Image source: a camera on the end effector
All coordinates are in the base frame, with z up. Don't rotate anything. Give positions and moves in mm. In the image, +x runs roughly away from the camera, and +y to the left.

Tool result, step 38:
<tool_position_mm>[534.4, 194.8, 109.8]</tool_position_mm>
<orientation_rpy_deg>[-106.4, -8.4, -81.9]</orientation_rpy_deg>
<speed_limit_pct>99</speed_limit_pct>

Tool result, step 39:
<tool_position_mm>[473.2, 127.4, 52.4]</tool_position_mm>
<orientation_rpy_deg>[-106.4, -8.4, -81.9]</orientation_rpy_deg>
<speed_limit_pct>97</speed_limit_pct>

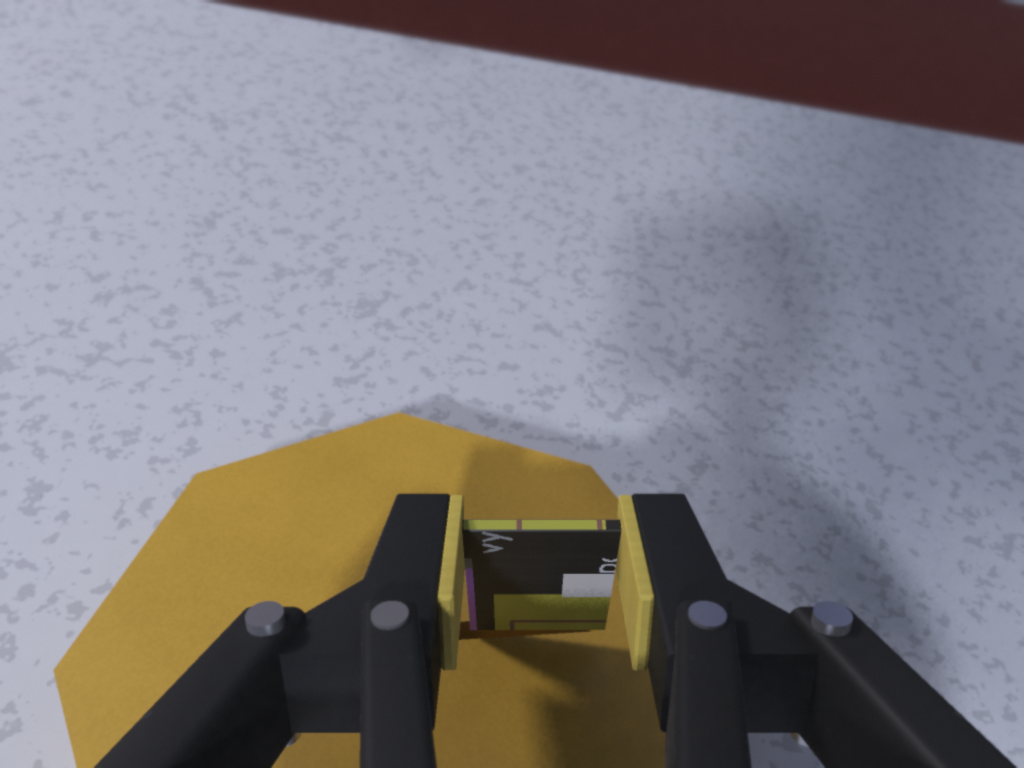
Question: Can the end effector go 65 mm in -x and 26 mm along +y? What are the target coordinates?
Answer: [408.2, 153.4, 52.4]
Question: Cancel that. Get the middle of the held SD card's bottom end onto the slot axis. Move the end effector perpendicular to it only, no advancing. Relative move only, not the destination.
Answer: [1.4, 1.5, 0.0]
